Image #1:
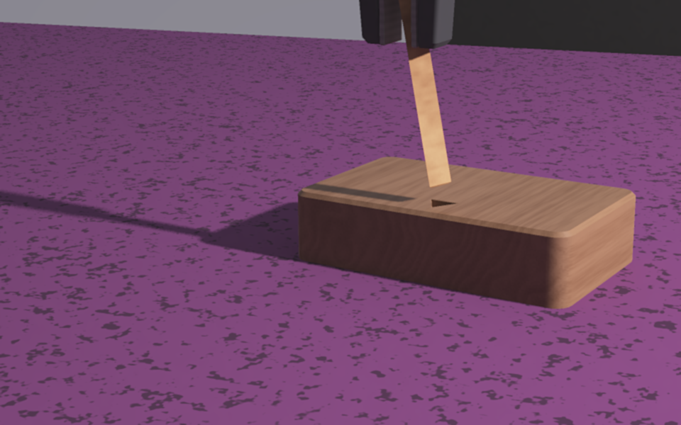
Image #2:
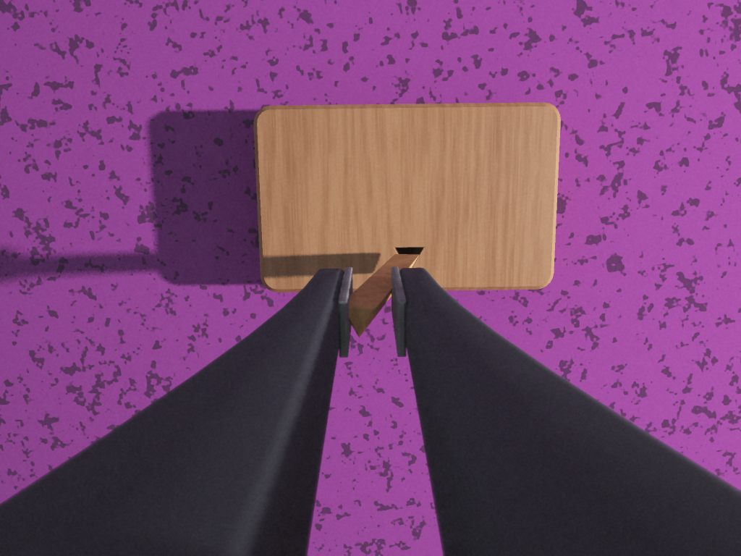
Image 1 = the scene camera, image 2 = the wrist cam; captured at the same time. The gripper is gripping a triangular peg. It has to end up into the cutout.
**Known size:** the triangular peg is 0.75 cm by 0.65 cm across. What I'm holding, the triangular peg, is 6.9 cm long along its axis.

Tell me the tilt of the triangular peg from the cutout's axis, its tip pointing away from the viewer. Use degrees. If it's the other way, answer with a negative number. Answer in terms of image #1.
-5
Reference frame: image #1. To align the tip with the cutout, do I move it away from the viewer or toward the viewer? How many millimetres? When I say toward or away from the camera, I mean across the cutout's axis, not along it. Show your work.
Tip at [437, 185], cutout at [440, 203]
Gap along the axis ≈ 5.6 mm
Pushed straight in, it lands at [436, 203]
Its miss has a component of 0.2 px toward the viewer
Scale that way ≈ 0.88 px/mm
Offset = 0.2 / 0.88 = 0.2 mm
Answer: away, 0.2 mm
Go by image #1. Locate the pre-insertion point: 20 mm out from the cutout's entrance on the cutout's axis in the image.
[441, 138]
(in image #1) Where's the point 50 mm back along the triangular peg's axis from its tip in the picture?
[409, 19]
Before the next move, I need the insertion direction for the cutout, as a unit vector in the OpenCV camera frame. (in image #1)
[0.01, 0.96, 0.27]
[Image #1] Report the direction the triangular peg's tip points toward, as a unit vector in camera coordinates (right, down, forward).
[0.17, 0.97, 0.17]
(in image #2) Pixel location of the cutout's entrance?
[408, 255]
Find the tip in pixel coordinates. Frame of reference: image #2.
[407, 261]
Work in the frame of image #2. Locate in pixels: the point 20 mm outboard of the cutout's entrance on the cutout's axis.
[413, 266]
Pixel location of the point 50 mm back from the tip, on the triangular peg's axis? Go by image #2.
[376, 295]
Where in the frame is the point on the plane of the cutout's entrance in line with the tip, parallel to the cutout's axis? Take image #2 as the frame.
[406, 258]
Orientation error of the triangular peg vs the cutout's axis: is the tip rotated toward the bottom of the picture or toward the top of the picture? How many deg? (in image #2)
0 degrees
